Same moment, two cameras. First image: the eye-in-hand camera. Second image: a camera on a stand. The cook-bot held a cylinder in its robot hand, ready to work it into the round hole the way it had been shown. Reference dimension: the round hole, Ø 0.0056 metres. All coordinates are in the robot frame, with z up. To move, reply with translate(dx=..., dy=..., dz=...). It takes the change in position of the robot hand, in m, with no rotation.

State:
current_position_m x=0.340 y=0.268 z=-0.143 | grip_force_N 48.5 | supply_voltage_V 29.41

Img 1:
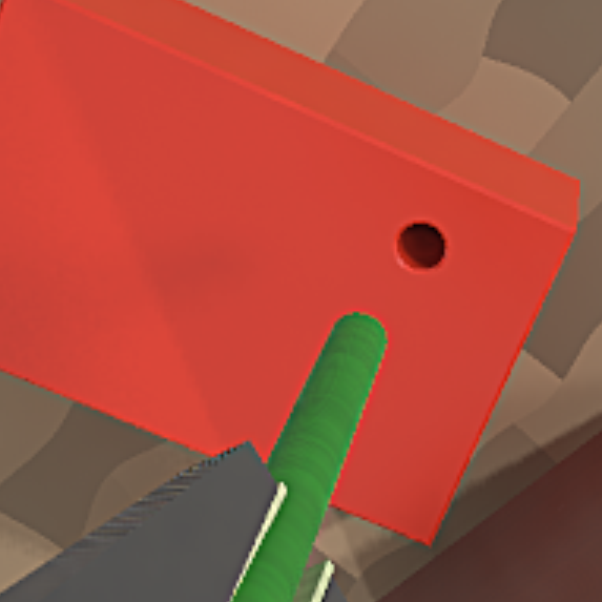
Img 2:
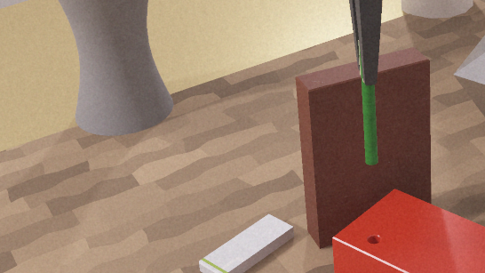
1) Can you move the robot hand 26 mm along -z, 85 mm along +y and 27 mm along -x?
translate(dx=-0.027, dy=0.085, dz=-0.026)
